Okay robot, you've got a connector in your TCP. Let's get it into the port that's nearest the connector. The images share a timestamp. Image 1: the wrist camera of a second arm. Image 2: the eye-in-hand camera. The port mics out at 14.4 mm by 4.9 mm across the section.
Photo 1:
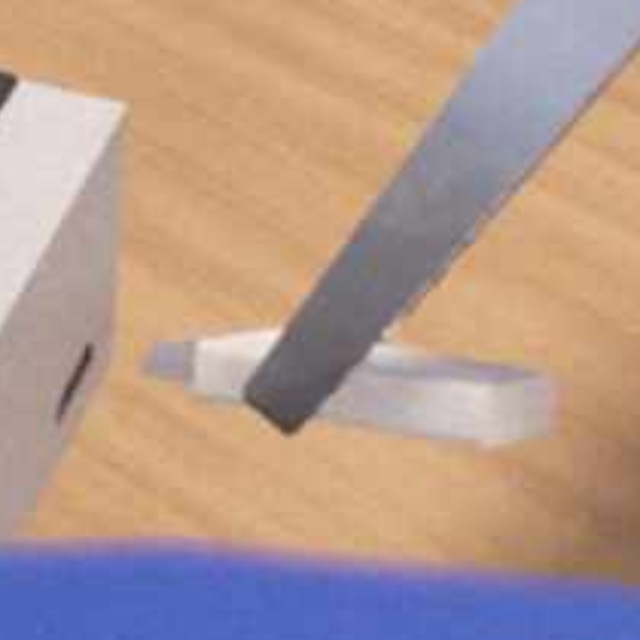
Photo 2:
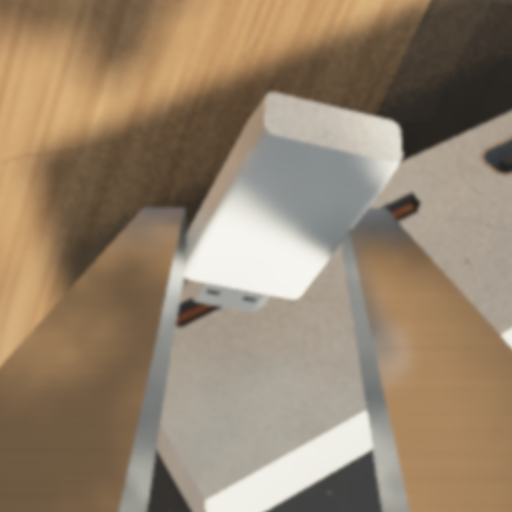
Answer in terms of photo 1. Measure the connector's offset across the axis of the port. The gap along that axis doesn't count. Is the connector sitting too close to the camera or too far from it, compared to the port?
Too close
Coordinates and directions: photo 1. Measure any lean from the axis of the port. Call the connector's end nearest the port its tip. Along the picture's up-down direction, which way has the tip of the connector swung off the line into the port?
Downward
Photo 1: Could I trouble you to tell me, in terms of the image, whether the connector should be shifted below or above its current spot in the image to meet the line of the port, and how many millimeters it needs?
Below, 6.4 mm
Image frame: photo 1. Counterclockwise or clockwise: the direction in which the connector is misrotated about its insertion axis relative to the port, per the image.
clockwise
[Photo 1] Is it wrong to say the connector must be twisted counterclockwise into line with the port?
No
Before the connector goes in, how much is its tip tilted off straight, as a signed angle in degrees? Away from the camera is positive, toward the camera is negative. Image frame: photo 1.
+21°
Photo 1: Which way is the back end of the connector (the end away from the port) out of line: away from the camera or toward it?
Toward it
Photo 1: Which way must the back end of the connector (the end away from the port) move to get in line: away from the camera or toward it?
Away from the camera
